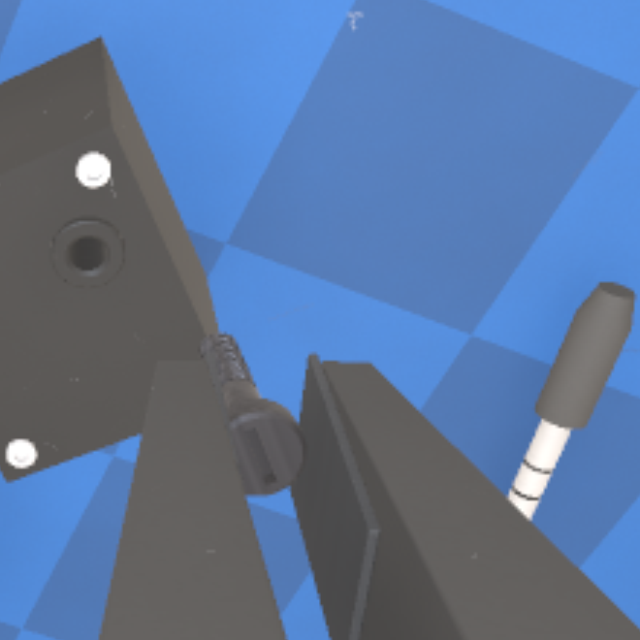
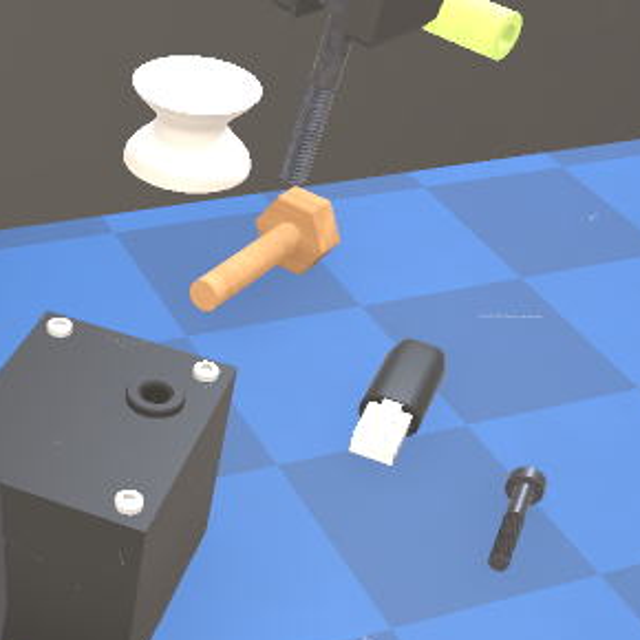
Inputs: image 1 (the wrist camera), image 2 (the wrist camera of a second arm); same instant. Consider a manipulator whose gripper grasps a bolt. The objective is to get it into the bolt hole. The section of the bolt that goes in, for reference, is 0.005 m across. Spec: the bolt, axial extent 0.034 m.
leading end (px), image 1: (218, 350)
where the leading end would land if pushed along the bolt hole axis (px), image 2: (245, 407)
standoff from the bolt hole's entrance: 51.5 mm

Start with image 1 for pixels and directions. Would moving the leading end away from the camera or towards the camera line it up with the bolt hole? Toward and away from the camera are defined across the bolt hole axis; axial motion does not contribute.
away
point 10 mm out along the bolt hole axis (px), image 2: (161, 353)
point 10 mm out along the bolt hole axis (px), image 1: (89, 282)
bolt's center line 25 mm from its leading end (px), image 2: (338, 37)
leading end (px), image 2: (291, 181)

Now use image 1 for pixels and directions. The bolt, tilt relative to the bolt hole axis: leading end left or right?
left

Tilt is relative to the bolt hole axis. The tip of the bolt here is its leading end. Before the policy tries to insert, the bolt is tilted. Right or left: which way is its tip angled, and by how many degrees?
Left, 1.9 degrees
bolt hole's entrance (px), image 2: (155, 392)

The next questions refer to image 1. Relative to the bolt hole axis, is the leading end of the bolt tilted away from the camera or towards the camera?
away

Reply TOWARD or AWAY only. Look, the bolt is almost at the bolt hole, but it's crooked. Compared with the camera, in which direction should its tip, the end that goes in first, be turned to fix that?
TOWARD
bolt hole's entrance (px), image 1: (87, 255)
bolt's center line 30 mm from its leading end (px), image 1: (254, 441)
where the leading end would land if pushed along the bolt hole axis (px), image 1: (182, 192)

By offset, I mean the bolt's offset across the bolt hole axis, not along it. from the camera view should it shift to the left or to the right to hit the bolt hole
to the left
